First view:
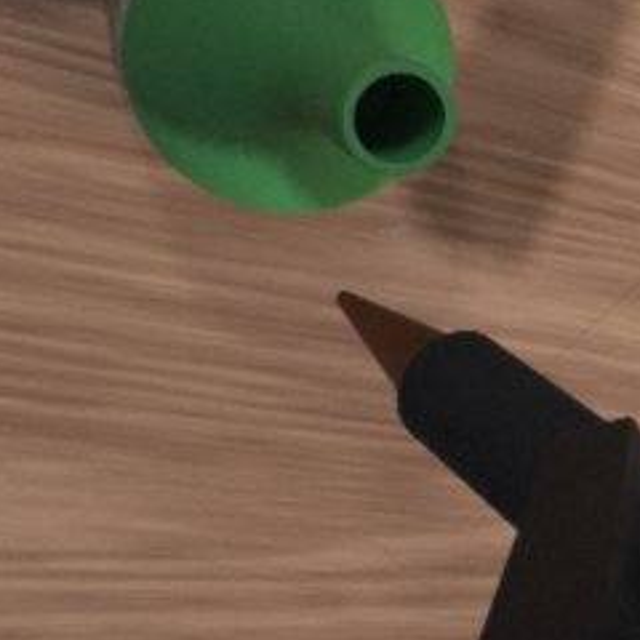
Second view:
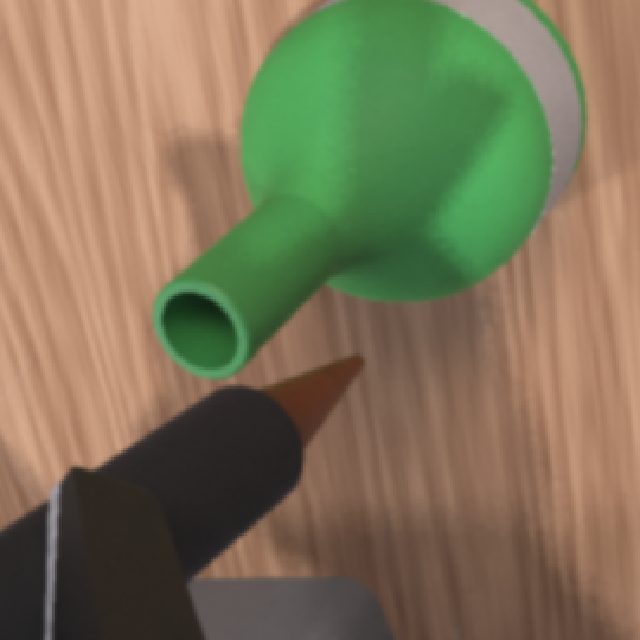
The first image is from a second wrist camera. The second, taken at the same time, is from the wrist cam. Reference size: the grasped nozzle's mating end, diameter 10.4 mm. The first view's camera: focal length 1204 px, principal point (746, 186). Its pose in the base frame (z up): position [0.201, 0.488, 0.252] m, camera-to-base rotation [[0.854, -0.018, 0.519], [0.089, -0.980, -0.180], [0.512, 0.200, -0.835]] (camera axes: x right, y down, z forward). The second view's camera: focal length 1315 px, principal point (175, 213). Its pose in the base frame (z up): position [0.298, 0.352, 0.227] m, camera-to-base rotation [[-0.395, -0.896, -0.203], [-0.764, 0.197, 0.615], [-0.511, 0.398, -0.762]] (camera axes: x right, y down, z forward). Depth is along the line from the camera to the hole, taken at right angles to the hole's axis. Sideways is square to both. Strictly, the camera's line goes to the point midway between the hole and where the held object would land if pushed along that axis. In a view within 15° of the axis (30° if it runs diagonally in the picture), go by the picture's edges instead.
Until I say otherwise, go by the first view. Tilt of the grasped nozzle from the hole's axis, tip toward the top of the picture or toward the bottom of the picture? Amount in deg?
up, 6 degrees

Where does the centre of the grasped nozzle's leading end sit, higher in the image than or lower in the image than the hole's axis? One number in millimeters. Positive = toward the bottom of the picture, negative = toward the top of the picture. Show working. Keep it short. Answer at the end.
Tip at (343, 298), hole at (400, 118)
Gap along the axis ≈ 2.1 mm
Pushed straight in, it lands at (339, 293)
Its miss has a component of 166.6 px toward the bottom of the picture
Scale that way ≈ 7.29 px/mm
Offset = 166.6 / 7.29 = 22.9 mm
Final answer: 22.9

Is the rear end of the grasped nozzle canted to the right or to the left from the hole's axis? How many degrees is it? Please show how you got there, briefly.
Tip at (343, 298)
30 mm back along its center line: (452, 386)
If it were straight, that would be at (405, 372)
The difference has a component of 47.6 px to the right
At about 8.95 px/mm, that's 47.6 / 8.95 = 5.3 mm
Its rear end leans asin(5.3 / 30) = 10° that way, so its tip points to the left
Final answer: right, 10 degrees

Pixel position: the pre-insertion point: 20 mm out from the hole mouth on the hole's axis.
(445, 143)

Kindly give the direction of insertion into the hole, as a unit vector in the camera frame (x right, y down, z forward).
[-0.51, -0.20, 0.84]

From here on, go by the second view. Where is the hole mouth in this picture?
(199, 331)

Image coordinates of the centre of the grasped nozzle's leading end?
(357, 361)

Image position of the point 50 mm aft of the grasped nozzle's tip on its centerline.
(149, 519)

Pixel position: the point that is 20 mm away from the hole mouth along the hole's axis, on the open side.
(120, 404)

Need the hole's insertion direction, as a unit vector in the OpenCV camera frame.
[0.51, -0.40, 0.76]

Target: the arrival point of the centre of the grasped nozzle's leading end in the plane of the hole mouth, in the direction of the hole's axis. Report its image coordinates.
(364, 354)

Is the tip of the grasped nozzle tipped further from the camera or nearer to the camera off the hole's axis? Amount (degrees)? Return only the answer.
further, 9 degrees
